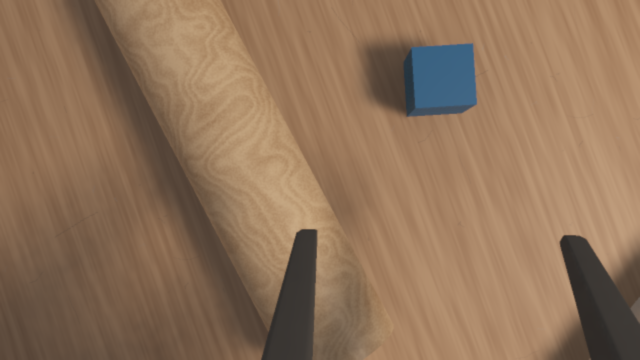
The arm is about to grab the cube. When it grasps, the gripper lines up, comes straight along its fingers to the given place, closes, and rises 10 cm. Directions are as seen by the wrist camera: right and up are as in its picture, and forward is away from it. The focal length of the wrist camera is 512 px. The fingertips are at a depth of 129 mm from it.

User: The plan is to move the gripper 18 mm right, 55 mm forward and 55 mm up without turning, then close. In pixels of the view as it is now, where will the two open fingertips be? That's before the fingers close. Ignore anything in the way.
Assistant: [367, 66] and [537, 68]

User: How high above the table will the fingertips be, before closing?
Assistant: 15 mm

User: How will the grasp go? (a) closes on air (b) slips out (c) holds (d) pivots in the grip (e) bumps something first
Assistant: c
